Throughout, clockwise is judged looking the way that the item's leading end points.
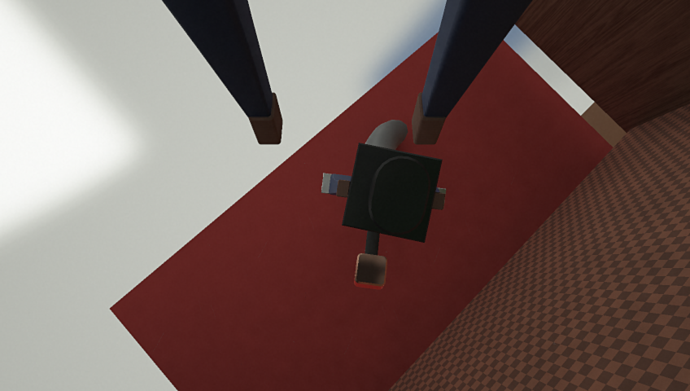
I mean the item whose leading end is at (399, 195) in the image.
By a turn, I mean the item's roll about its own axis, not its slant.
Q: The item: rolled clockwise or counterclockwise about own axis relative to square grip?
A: counterclockwise
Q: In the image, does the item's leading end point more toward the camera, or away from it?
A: toward
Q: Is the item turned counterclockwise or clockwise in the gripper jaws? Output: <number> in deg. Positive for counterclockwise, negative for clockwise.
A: 4
